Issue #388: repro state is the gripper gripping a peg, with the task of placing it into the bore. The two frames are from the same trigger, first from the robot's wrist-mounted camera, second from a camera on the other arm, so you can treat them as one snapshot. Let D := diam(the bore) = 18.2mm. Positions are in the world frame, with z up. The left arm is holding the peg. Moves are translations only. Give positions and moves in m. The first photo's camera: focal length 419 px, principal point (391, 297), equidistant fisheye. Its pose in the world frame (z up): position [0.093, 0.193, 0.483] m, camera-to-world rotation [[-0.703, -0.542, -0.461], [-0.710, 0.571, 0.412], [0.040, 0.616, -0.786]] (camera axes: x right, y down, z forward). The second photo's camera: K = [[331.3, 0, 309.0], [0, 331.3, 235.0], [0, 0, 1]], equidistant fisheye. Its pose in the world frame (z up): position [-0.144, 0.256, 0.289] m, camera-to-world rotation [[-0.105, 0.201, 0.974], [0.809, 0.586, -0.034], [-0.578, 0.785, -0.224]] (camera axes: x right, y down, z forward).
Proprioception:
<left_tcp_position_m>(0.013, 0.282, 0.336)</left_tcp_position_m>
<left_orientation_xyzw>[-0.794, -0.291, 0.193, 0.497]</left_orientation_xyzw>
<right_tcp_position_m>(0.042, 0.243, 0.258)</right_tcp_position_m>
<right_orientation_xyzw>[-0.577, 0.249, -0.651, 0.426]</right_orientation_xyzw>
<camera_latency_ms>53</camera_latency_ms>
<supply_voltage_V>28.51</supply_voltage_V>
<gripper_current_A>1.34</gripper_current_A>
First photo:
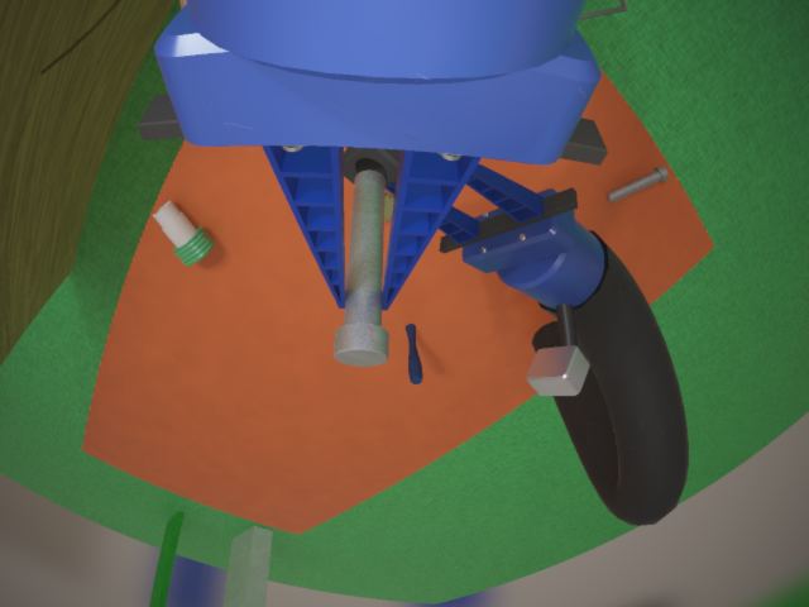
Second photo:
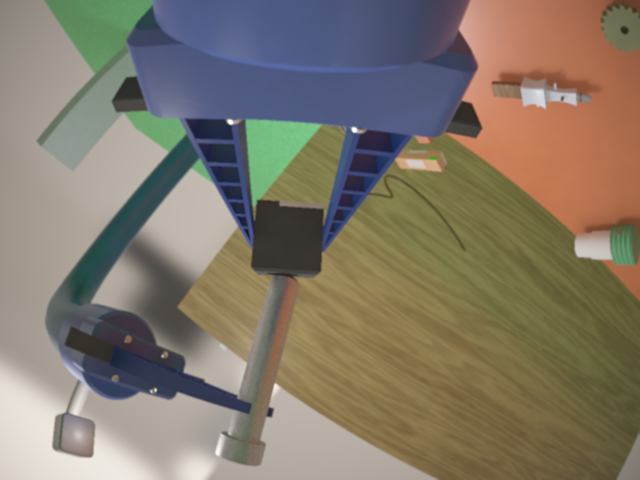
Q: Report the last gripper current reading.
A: 1.34 A
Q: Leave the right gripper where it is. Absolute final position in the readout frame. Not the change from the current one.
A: (0.042, 0.243, 0.258)
